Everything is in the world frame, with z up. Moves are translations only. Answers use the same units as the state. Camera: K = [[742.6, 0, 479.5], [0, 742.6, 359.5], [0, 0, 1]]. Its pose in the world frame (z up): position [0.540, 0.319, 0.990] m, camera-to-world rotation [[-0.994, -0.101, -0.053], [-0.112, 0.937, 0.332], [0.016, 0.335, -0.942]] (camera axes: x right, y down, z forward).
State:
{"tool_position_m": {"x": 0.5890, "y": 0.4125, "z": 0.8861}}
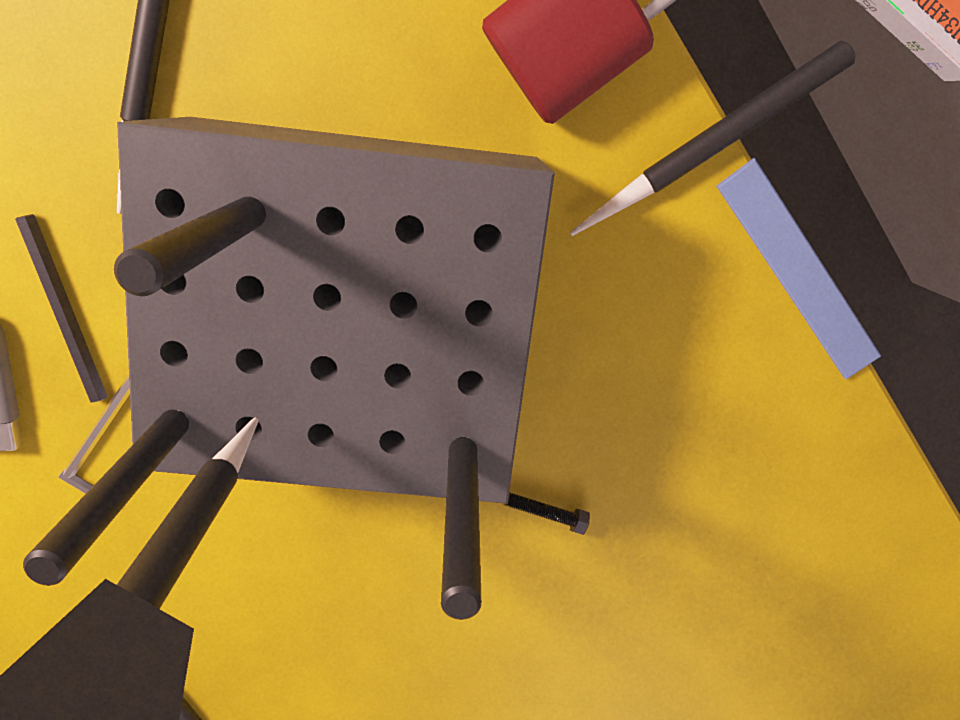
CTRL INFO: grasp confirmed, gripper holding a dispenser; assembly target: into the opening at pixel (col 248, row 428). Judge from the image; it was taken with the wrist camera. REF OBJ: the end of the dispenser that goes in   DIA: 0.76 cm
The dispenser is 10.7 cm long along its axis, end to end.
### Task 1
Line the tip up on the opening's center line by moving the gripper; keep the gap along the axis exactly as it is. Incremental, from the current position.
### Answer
{"x": 0.0062, "y": 0.0105, "z": 0.0000}
